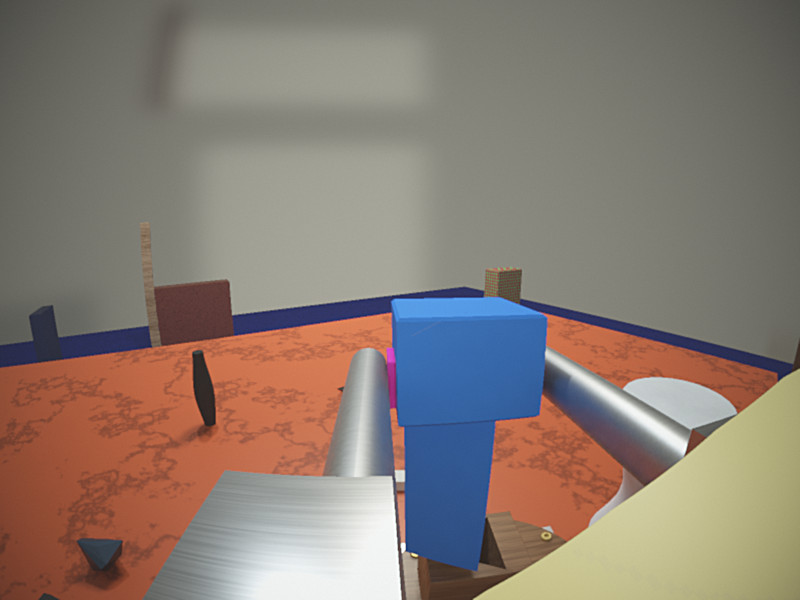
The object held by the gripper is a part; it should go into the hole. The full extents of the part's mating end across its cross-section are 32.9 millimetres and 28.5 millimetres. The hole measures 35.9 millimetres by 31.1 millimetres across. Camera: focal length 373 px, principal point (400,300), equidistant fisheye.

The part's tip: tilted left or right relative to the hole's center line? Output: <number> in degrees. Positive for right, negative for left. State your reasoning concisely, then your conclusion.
Tip at (448,548)
50 mm back along its center line: (454,456)
If it were straight, that would be at (458,462)
The difference has a component of 5.5 px left
At about 2.66 px/mm, that's 5.5 / 2.66 = 2.1 mm
Its upper end leans asin(2.1 / 50) = 2° that way, so its tip points right
Final answer: 2
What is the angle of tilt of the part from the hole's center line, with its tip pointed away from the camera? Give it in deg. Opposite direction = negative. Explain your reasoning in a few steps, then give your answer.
If it were straight, the part would be seen about 40° from end-on
It's seen about 45° from end-on
Its upper end leans 45 - 40 = 5° away from the camera, so its tip points toward the camera
Final answer: -5
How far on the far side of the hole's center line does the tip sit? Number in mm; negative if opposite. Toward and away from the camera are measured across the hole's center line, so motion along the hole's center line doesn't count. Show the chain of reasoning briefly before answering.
Tip at (448,548), hole at (475,544)
Gap along the axis ≈ 5.1 mm
Pushed straight in, it lands at (447,555)
Its miss has a component of 13.9 px toward the camera
Scale that way ≈ 1.57 px/mm
Offset = 13.9 / 1.57 = 8.9 mm
Final answer: -8.9
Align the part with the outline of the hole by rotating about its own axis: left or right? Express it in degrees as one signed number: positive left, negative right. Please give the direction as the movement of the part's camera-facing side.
0
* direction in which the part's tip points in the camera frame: [0.01, 0.99, 0.12]
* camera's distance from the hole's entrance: 18.6 cm
